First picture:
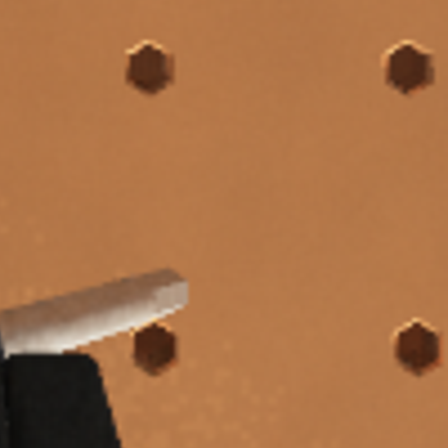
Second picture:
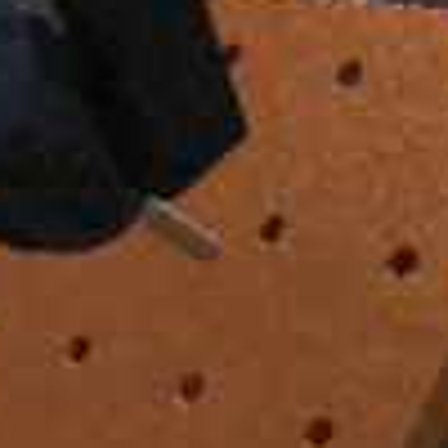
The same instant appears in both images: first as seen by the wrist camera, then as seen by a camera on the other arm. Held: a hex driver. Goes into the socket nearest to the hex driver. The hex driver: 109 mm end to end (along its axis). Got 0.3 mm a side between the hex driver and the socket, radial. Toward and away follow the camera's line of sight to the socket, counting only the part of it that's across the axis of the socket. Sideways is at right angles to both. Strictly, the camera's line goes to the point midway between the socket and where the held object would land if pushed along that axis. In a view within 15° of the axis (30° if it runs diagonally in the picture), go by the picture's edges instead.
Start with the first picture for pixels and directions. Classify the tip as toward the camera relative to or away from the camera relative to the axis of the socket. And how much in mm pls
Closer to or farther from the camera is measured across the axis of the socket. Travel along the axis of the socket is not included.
Toward, 7.6 mm
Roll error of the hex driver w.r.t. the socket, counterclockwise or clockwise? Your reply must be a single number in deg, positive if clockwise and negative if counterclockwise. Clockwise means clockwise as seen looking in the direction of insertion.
0
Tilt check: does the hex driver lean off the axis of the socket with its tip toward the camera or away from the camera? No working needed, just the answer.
Away
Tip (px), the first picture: (170, 289)
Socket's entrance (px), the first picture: (154, 348)
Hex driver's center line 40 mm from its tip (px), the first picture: (6, 338)
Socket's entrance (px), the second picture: (270, 229)
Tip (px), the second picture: (208, 250)
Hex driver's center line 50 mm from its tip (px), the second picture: (107, 185)
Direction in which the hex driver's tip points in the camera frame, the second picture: [0.23, 0.07, 0.97]
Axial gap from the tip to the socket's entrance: 9.5 mm
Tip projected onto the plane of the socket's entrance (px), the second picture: (244, 279)
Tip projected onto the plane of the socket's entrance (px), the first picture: (153, 259)
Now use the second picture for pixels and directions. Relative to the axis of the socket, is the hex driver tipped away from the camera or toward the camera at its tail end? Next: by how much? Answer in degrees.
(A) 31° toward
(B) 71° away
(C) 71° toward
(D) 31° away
A
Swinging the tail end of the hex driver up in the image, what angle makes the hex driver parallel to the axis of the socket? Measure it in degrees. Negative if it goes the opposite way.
1
